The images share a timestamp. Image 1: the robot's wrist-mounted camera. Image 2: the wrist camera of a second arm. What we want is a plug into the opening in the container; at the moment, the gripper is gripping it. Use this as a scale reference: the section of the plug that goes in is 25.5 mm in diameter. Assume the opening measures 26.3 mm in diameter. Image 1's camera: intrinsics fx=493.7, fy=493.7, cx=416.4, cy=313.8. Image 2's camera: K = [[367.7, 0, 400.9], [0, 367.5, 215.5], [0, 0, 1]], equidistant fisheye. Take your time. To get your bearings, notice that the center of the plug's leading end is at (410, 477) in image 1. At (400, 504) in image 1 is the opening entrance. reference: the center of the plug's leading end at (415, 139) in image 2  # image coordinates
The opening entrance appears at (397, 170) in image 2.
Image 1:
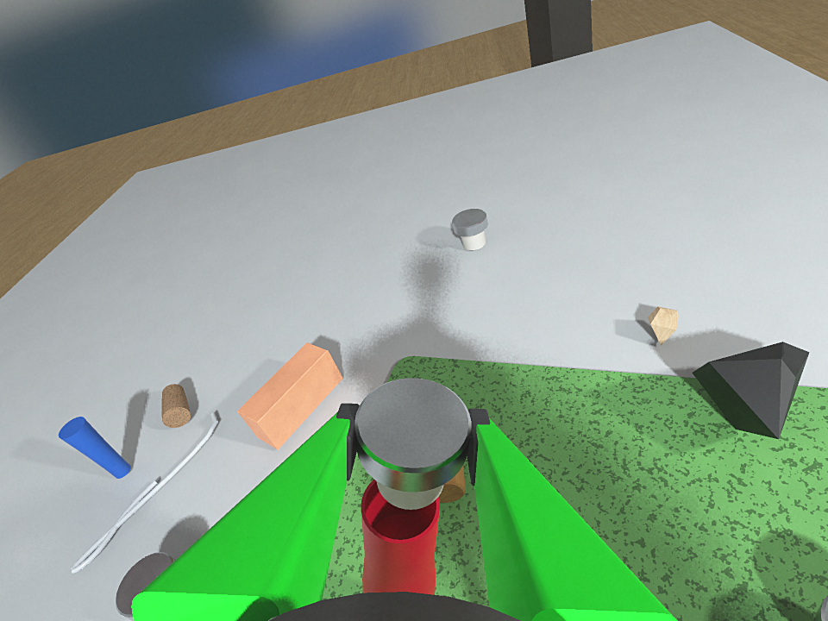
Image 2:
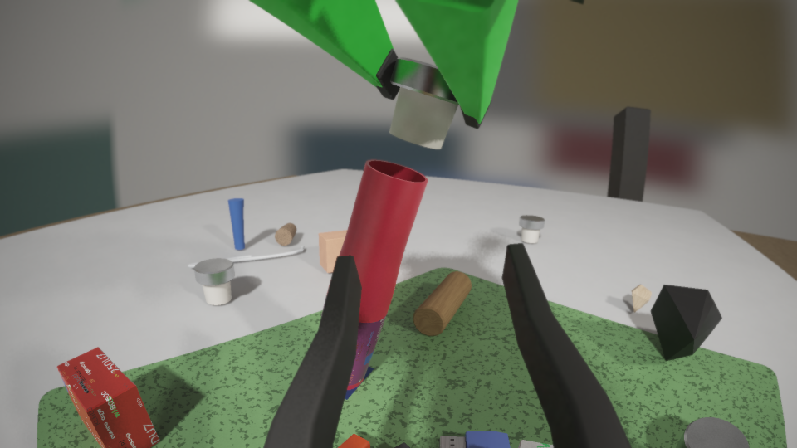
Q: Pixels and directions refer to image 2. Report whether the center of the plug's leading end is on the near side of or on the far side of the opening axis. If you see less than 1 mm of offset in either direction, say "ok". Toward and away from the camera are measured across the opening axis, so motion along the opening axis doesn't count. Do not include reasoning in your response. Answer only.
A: ok
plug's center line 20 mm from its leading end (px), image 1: (412, 443)
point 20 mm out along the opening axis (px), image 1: (401, 473)
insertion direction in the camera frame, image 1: [-0.03, 0.77, 0.64]
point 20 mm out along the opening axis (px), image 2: (410, 128)
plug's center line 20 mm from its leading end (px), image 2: (429, 96)
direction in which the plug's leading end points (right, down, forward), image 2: [-0.29, 0.89, 0.34]
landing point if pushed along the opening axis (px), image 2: (404, 173)
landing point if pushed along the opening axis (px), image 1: (409, 501)

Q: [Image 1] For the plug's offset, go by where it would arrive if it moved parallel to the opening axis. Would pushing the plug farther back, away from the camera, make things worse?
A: Yes

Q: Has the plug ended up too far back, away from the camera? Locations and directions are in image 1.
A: Yes
